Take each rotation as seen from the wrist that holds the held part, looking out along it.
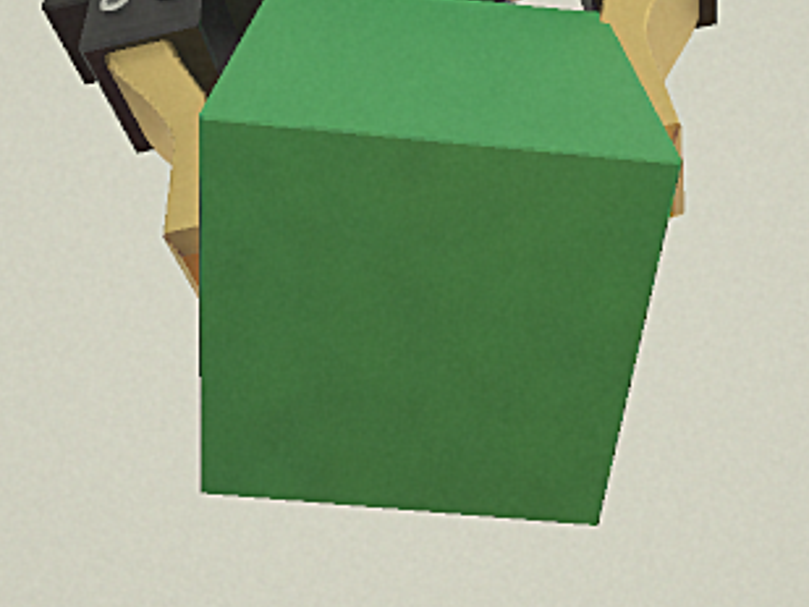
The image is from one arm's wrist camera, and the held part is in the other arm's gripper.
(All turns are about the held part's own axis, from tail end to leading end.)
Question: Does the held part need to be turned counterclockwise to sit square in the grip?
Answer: no
